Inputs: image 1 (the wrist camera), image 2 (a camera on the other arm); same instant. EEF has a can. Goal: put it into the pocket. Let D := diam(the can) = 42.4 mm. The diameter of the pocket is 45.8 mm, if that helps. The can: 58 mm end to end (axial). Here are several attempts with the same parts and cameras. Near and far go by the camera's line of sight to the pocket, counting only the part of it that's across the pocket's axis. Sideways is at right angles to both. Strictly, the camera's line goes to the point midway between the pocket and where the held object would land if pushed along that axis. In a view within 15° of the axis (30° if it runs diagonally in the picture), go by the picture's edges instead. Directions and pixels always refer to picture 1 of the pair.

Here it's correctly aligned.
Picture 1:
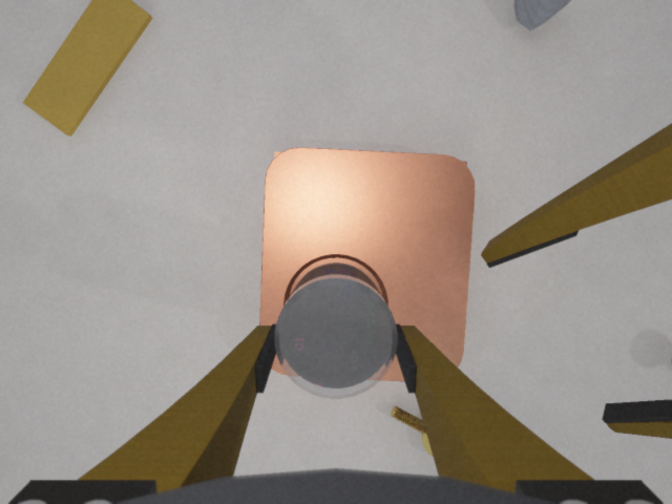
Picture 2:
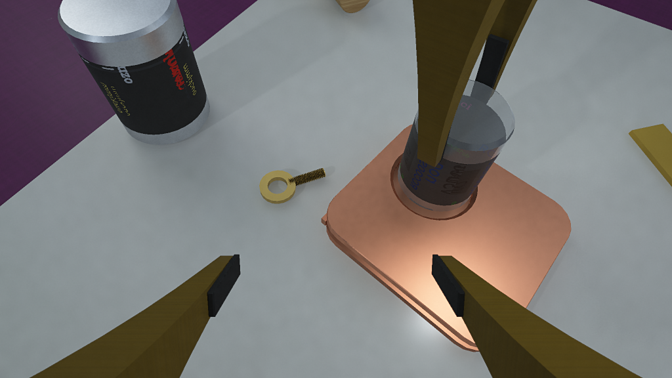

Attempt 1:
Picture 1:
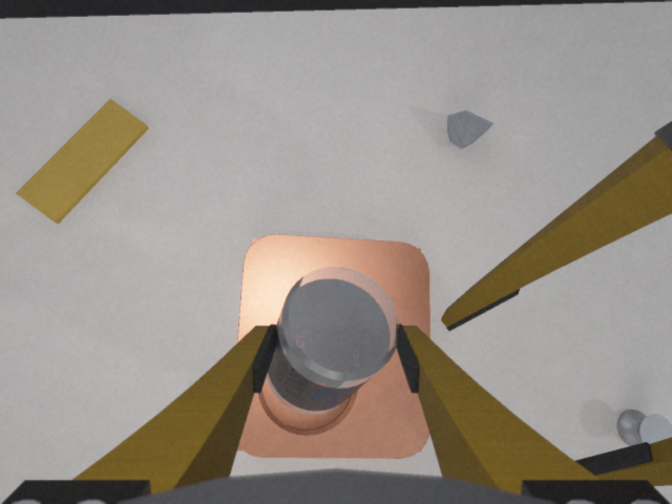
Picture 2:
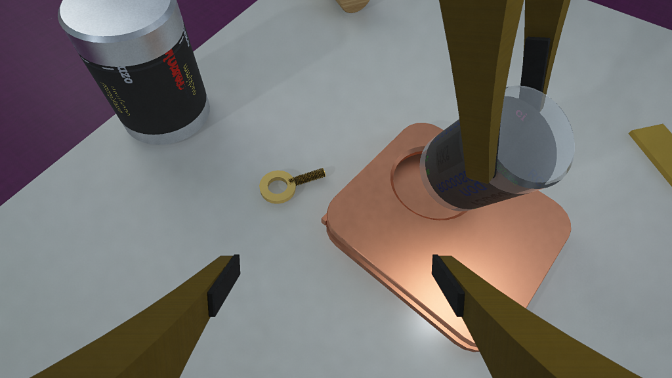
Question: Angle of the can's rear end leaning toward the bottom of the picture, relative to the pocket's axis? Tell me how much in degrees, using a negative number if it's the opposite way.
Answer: -19
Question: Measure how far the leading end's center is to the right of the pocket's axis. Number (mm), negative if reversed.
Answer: 0.1
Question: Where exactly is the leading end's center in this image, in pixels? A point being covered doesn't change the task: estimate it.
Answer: (311, 366)
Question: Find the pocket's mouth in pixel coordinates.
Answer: (308, 381)
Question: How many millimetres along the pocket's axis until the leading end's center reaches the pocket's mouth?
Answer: 17.5 mm

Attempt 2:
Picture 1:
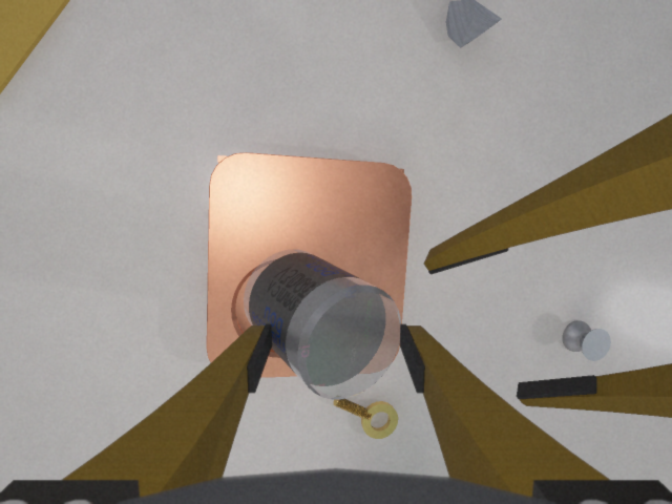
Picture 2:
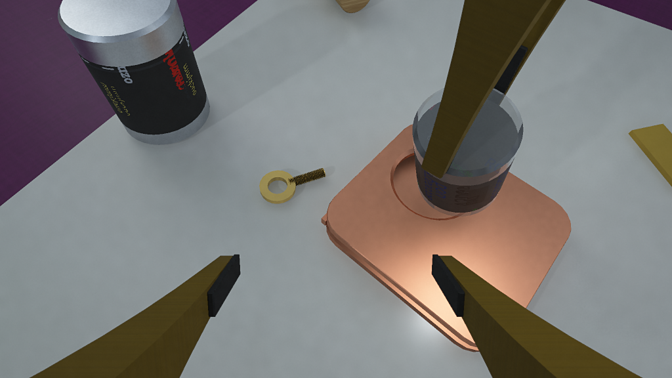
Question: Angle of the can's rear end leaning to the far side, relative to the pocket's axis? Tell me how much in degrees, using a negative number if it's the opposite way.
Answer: 12
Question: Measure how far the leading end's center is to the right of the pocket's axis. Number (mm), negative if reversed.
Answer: 4.3
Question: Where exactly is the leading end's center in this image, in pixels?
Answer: (287, 293)
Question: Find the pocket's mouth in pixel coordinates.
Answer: (283, 309)
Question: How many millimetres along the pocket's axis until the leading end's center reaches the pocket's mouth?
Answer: 13.6 mm
